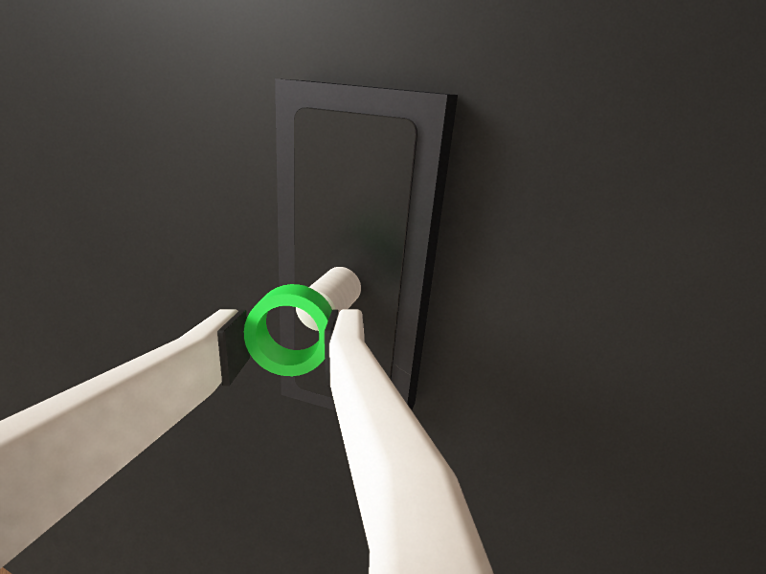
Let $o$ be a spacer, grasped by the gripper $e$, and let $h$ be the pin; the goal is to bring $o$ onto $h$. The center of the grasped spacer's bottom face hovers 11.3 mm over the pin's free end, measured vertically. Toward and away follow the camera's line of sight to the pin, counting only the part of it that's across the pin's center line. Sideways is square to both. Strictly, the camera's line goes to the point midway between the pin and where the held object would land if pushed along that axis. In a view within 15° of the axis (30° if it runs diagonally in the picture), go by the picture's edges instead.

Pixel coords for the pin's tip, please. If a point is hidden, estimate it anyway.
(315, 310)

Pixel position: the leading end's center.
(295, 322)

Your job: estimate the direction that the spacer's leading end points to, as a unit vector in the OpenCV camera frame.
[0.00, -0.25, 0.97]

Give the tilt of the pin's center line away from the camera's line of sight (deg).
37.1

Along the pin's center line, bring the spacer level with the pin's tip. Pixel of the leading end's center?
(309, 309)

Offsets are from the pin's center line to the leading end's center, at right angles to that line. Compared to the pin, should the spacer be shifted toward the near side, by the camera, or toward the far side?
Toward the near side, 2 mm.

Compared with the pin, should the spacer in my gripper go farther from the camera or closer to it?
It should go closer to the camera.

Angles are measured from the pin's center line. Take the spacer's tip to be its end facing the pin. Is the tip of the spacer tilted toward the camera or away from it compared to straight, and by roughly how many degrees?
Away from the camera, 19.3°

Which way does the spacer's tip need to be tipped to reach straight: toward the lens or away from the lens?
Toward the lens, by 19.3°.

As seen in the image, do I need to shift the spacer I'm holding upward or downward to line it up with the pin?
downward

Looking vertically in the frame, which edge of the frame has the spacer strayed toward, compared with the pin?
The top edge
